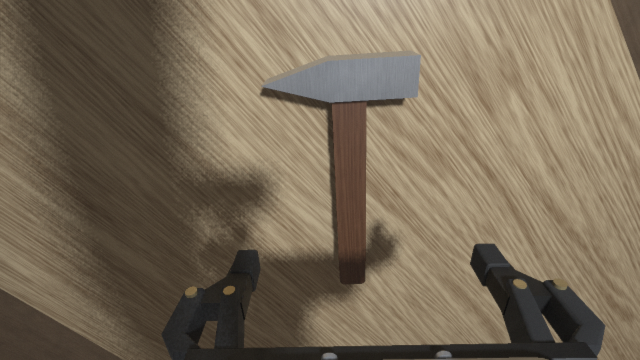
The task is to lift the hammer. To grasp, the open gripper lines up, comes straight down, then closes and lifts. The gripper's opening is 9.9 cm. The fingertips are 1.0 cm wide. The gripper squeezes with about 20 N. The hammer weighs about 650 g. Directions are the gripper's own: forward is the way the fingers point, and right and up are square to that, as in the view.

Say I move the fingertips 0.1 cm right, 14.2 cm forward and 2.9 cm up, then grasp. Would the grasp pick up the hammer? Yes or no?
Yes

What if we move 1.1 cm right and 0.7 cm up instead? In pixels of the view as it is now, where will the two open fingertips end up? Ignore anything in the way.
(281, 246) and (499, 241)

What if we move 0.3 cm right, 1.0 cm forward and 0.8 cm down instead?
(270, 257) and (466, 252)

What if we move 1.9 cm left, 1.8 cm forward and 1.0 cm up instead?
(226, 221) and (422, 215)

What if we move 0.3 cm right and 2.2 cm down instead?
(270, 292) and (469, 288)

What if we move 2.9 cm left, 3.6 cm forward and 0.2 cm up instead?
(219, 215) and (394, 210)

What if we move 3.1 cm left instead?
(194, 261) and (403, 256)

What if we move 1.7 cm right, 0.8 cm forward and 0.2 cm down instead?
(296, 251) and (498, 246)
